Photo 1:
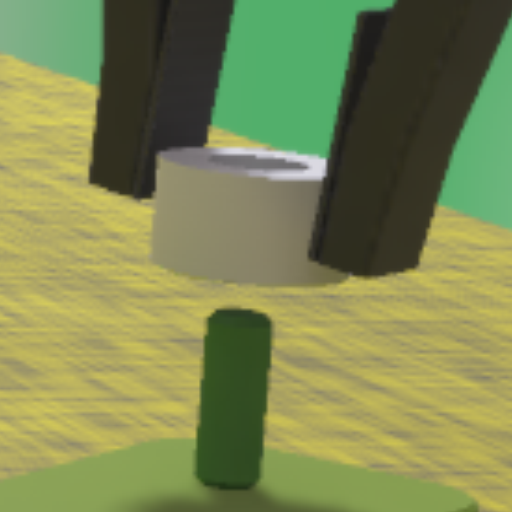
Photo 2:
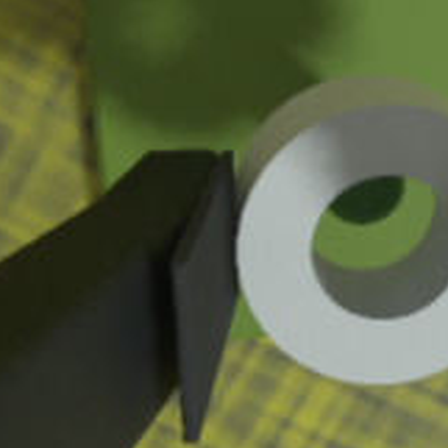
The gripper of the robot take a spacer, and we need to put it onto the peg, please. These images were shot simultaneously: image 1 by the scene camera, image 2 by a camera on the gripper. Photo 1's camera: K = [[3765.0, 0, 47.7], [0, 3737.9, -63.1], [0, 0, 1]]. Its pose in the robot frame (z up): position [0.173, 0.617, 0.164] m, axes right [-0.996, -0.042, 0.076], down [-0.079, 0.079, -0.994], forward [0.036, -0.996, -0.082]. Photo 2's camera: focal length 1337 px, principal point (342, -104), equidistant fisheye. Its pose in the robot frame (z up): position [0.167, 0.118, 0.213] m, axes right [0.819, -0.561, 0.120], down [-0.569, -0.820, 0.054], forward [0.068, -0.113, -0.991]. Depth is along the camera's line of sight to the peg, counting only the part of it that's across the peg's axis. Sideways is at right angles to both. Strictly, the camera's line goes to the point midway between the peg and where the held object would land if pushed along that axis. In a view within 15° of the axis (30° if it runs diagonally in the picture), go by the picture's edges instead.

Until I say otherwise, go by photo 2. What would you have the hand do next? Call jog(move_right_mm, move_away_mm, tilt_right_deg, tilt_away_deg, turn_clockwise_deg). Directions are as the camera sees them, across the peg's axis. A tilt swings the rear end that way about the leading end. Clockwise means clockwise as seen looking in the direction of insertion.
jog(0.7, 0.3, 0, 0, 0)
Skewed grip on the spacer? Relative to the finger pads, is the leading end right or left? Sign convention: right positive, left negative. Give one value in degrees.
-8
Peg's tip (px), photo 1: (240, 312)
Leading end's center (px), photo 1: (249, 269)
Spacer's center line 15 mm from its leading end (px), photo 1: (257, 168)
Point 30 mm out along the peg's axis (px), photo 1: (257, 110)
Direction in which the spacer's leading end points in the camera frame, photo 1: [-0.08, 0.99, 0.08]
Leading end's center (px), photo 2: (365, 204)
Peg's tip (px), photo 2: (364, 187)
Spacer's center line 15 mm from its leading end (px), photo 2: (386, 246)
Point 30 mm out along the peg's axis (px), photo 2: (408, 272)
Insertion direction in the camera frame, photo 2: [-0.12, -0.05, 0.99]
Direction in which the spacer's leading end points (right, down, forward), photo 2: [-0.12, -0.06, 0.99]
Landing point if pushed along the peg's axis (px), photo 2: (357, 188)
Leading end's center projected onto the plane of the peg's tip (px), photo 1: (245, 313)
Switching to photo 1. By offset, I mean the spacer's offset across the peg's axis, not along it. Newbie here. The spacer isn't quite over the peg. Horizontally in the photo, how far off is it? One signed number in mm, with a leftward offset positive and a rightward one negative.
-1 mm
